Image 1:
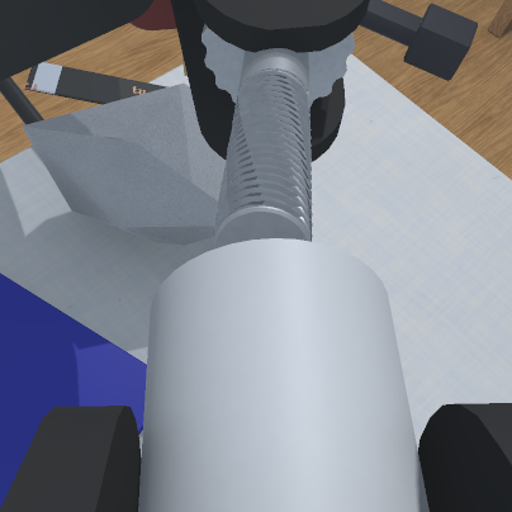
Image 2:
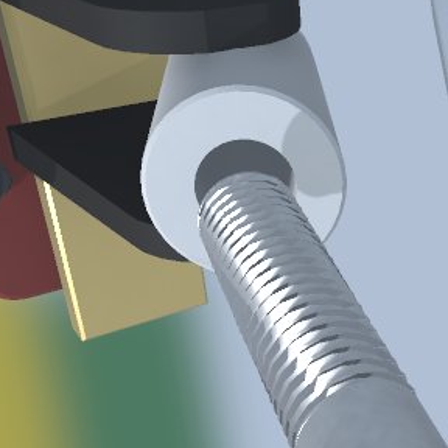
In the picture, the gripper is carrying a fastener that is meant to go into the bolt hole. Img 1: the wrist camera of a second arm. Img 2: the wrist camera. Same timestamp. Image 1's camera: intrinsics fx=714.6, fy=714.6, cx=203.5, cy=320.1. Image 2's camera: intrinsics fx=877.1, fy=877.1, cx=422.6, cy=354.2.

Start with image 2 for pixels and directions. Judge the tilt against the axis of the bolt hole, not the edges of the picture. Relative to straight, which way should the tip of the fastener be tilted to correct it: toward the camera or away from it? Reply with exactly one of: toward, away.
away

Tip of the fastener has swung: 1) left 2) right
1
